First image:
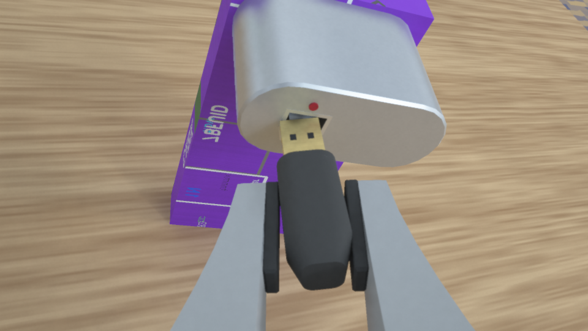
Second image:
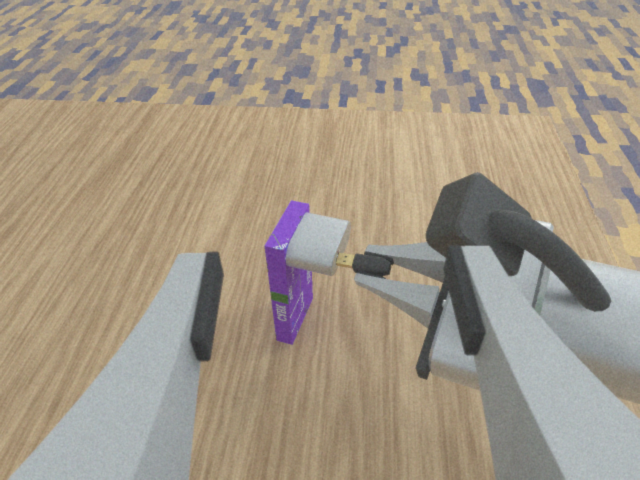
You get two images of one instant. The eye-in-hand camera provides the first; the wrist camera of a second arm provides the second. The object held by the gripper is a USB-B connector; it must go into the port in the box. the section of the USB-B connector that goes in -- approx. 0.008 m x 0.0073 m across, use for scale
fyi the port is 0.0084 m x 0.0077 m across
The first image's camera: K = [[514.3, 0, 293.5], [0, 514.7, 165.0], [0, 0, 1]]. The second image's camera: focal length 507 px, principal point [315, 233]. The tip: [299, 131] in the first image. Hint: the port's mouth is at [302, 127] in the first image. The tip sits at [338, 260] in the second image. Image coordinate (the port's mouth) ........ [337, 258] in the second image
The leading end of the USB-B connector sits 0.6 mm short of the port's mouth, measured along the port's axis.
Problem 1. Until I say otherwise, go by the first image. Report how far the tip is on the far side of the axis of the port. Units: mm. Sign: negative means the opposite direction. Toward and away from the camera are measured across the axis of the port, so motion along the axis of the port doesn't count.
0.4
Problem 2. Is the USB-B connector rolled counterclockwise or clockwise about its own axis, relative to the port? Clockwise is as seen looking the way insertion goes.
counterclockwise
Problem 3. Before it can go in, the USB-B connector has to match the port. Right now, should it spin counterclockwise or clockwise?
clockwise
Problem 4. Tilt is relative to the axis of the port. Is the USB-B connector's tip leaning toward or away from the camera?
It's leaning away from the camera.
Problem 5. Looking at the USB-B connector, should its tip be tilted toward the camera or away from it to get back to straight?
toward
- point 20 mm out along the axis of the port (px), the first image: [314, 206]
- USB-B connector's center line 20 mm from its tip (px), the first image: [311, 202]
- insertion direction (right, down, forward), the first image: [-0.11, -0.78, 0.61]
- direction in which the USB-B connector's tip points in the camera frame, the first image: [-0.10, -0.69, 0.71]
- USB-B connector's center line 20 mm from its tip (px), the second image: [366, 264]
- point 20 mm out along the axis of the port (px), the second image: [366, 264]
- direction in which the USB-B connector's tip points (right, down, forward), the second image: [-0.92, -0.14, 0.36]
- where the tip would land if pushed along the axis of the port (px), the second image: [337, 259]
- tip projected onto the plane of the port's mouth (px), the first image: [298, 129]
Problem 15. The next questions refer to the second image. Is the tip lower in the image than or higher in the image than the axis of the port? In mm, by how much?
0.9 mm lower
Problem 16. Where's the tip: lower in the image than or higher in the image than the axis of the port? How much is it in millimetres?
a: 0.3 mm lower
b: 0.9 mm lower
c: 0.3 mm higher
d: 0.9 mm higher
b
